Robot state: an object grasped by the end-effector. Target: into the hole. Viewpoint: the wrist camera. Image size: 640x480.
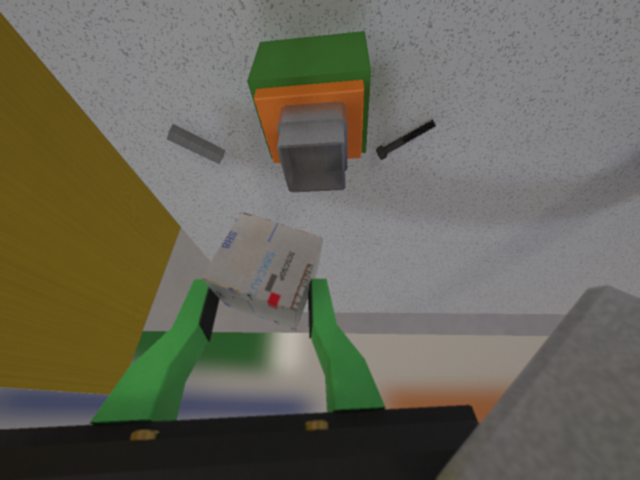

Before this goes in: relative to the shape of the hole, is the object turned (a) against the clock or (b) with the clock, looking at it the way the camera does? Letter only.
b

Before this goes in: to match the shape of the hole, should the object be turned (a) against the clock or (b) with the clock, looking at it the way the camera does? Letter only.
a

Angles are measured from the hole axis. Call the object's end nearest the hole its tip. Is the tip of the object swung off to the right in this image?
Yes.

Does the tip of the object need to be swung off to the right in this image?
No.

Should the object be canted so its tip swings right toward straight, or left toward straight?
Left

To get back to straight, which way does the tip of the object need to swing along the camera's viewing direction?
Away from the camera

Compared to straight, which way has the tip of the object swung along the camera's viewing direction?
Toward the camera

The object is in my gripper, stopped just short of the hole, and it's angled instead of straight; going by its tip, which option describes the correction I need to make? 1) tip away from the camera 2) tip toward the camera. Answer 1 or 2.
1

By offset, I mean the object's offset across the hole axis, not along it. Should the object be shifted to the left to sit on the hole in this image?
No

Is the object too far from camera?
No

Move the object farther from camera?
Yes

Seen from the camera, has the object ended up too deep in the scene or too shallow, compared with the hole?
Too shallow
